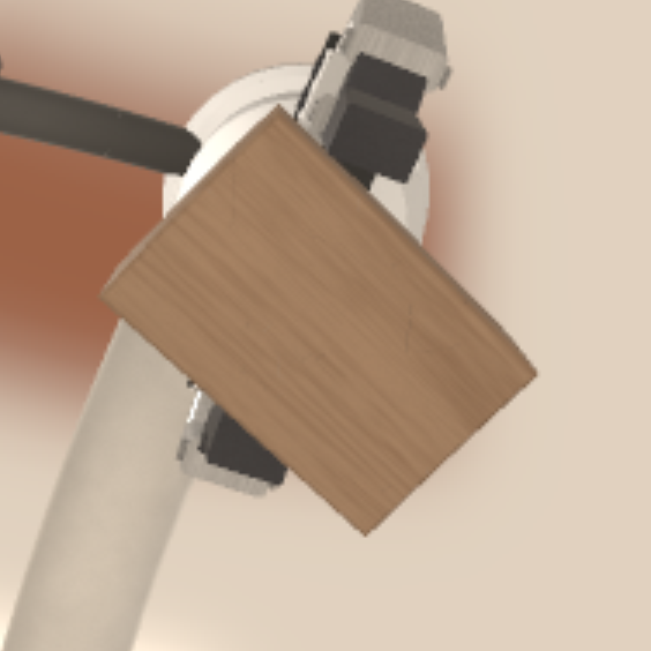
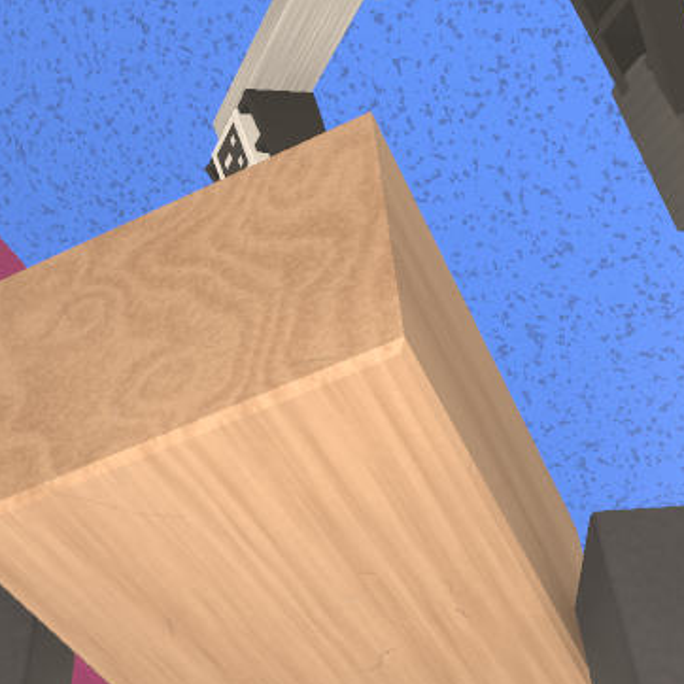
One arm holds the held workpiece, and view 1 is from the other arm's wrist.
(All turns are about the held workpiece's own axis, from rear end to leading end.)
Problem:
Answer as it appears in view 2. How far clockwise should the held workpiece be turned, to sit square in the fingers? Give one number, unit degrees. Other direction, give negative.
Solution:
+24
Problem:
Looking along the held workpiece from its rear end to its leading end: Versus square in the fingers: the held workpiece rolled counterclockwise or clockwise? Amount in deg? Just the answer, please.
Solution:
Counterclockwise, 24°
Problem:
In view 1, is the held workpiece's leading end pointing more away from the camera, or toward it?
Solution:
Toward
